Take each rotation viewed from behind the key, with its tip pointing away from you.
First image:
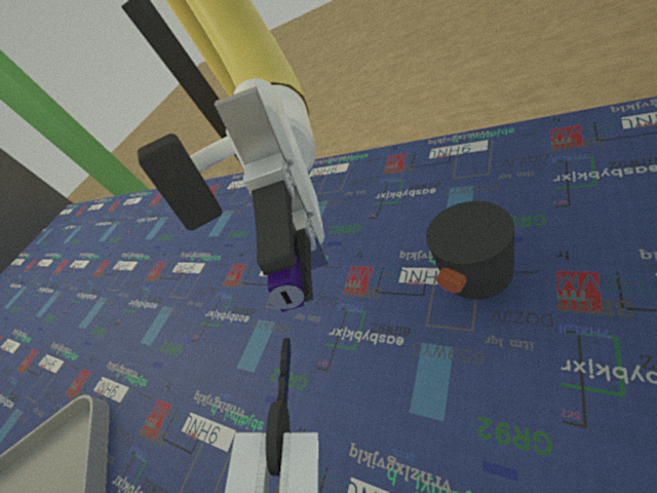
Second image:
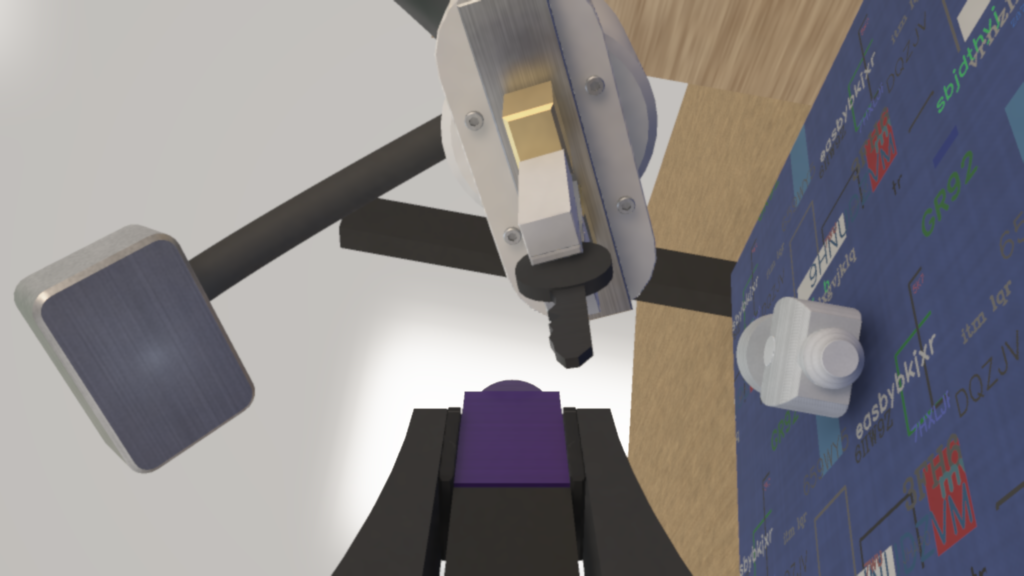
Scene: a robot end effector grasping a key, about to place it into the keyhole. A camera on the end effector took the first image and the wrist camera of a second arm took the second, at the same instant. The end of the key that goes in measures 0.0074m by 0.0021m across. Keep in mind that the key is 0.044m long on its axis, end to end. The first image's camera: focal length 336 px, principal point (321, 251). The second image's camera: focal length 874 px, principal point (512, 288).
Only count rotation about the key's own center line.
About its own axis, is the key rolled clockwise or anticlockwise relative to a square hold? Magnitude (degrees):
7.0° anticlockwise
